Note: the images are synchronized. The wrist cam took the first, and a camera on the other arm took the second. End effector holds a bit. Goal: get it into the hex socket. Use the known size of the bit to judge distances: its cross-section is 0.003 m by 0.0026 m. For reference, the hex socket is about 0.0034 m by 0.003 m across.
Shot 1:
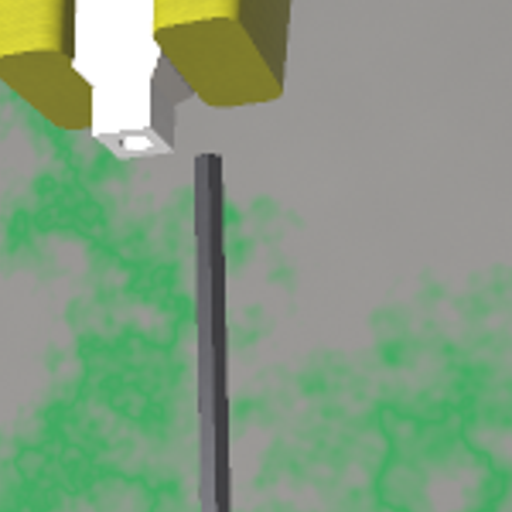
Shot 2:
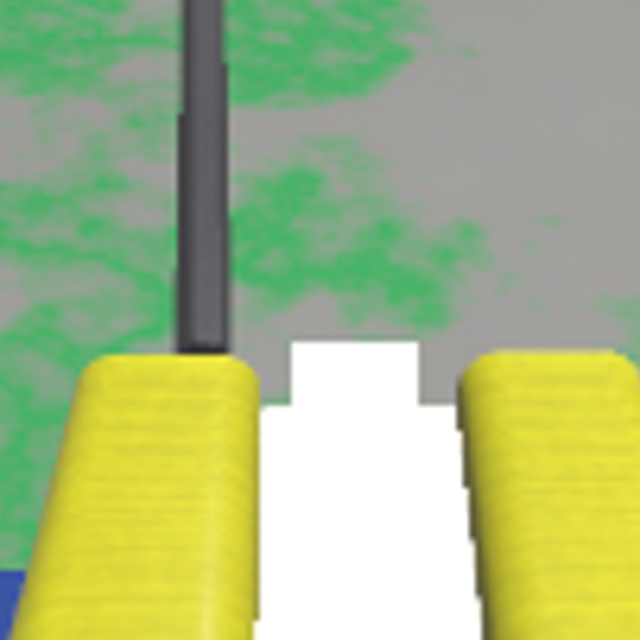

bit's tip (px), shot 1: (207, 158)
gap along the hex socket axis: 2 mm
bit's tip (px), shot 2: (203, 364)

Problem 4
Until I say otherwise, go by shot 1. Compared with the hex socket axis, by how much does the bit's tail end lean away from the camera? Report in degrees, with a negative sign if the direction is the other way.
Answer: -1
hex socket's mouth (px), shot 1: (134, 143)

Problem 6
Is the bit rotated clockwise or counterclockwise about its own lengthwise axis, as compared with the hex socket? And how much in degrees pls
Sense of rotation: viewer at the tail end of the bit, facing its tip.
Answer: Unclear from this view: somewhere between 36° clockwise and 6° clockwise. A closer look or another angle would help.
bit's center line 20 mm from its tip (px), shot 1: (212, 363)
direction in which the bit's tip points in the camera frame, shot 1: [-0.01, -0.99, 0.16]

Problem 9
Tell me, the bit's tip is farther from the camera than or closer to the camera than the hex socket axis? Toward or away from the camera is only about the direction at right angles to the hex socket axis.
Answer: closer
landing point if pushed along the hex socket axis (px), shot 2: (201, 397)
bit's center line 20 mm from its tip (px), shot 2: (203, 140)
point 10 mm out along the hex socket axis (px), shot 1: (131, 241)
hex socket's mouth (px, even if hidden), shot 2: (353, 392)

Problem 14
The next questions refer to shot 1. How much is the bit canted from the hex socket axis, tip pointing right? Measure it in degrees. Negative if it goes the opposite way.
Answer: -2

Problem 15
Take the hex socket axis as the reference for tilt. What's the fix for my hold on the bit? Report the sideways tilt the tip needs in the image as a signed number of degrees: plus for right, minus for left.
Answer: 2°
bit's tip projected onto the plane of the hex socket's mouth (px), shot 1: (208, 134)
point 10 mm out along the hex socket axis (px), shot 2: (347, 265)

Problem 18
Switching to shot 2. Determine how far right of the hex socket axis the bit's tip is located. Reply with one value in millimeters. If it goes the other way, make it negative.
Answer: -8
